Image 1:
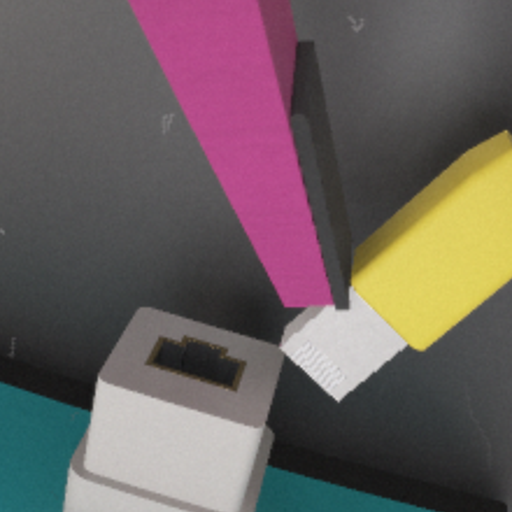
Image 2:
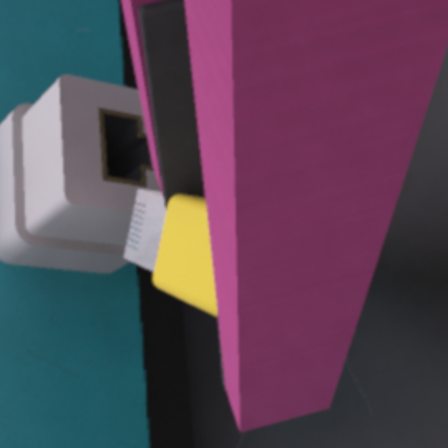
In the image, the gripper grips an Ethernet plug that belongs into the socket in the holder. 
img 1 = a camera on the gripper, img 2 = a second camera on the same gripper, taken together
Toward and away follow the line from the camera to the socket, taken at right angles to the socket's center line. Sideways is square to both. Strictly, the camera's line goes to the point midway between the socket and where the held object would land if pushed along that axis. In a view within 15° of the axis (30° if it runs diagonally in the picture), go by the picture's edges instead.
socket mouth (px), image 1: [196, 363]
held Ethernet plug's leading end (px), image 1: [310, 364]
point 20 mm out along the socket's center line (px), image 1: [226, 242]
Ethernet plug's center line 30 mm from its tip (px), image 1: [467, 232]
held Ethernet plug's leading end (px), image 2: [147, 225]
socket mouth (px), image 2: [122, 147]
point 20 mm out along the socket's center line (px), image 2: [184, 97]
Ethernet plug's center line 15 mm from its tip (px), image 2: [196, 244]
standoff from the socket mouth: 4.7 mm
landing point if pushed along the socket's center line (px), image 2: [133, 234]
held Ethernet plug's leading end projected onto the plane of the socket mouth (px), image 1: [302, 390]

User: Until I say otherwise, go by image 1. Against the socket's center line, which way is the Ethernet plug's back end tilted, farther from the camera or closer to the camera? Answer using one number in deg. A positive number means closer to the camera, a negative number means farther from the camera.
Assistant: -1

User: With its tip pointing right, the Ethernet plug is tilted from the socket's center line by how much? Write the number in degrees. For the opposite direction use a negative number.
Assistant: -30

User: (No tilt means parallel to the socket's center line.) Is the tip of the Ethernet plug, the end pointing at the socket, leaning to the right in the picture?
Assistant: No

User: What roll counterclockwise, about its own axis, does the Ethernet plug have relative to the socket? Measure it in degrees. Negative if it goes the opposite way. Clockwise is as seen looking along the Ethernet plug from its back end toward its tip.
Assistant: 0
